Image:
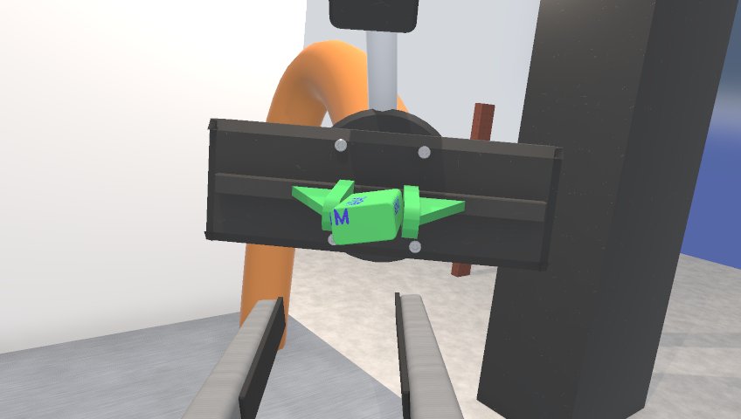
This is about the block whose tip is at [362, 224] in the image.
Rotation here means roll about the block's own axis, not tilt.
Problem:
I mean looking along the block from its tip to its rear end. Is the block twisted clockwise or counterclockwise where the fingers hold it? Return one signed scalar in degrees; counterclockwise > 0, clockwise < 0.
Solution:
12
